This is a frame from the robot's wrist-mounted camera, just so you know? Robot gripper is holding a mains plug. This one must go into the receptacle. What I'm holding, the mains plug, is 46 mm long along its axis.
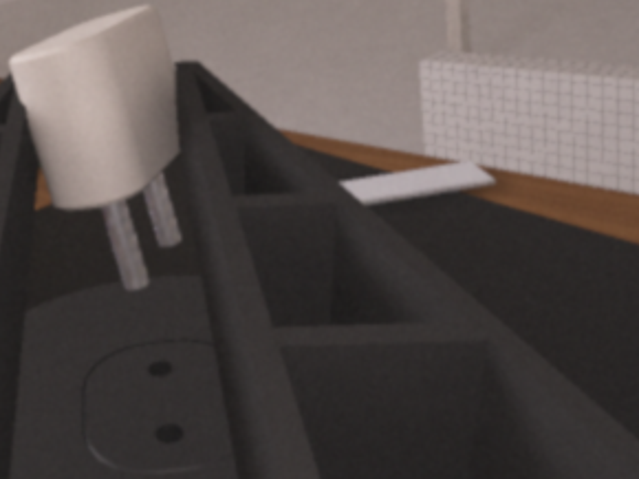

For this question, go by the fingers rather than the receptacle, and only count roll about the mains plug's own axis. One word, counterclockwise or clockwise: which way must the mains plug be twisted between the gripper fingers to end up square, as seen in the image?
counterclockwise

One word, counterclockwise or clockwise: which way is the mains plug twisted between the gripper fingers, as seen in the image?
clockwise

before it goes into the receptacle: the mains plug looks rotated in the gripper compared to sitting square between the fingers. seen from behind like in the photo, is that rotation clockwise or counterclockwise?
clockwise

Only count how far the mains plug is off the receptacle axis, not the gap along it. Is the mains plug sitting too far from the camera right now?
Yes

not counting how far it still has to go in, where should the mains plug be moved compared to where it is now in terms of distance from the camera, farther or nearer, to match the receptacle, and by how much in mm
nearer, 9.4 mm

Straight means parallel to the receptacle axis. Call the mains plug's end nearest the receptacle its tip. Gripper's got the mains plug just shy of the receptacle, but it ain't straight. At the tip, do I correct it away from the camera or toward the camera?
Away

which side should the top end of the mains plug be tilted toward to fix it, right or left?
right

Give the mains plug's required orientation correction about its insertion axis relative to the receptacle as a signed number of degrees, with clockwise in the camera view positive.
-22°

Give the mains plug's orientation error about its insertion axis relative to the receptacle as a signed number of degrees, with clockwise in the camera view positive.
22°

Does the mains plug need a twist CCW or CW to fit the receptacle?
It needs a 22° twist CCW.

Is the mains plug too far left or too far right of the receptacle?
right

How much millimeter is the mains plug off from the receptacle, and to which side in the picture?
2.4 mm to the right

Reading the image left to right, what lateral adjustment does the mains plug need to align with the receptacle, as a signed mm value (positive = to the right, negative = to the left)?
-2.4 mm
